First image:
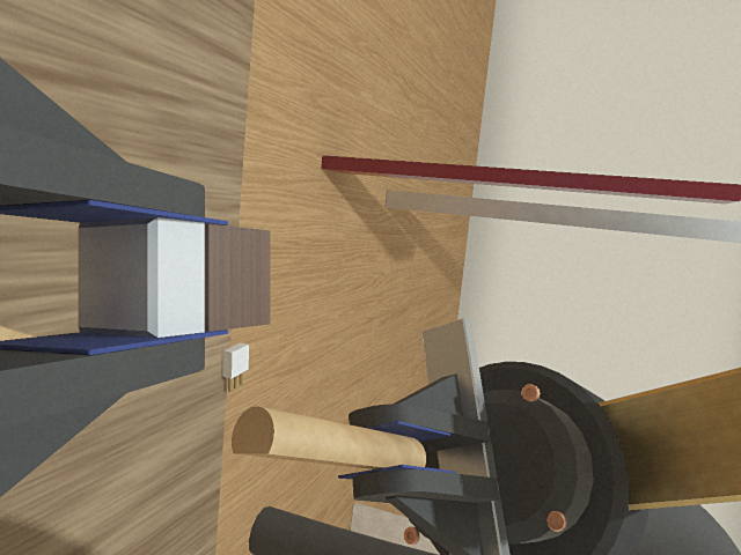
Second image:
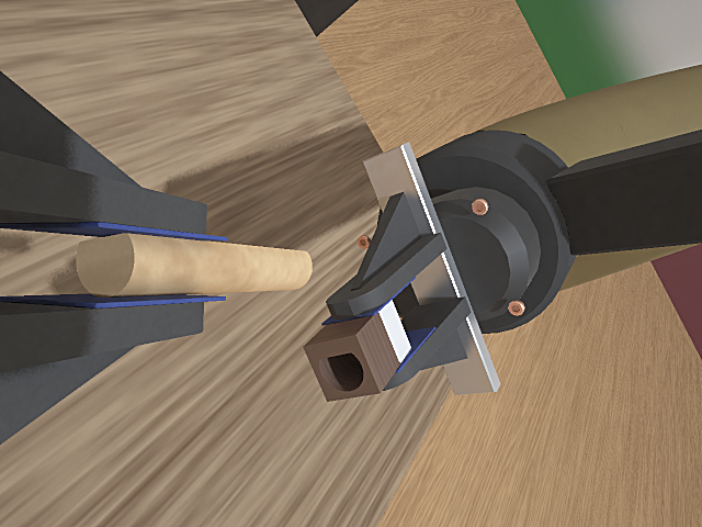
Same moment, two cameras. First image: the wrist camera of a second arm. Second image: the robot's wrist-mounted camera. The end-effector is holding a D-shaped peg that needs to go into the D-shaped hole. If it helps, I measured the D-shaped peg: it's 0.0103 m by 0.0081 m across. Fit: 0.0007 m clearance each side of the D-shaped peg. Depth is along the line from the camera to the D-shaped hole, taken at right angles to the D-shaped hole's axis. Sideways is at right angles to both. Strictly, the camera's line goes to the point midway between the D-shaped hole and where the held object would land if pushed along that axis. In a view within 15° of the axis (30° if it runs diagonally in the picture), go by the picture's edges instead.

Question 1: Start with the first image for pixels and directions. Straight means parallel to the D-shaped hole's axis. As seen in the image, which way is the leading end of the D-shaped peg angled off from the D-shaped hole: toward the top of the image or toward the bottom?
top
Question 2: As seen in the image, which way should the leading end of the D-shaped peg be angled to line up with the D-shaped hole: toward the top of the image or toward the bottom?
bottom
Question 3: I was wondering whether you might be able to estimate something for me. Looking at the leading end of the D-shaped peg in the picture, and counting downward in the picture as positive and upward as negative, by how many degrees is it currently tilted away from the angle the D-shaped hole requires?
-20°
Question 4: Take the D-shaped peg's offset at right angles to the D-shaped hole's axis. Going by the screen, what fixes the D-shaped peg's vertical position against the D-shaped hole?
Bring it higher
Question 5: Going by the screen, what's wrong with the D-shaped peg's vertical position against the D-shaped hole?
It's low
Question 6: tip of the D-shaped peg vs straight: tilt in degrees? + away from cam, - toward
+5°
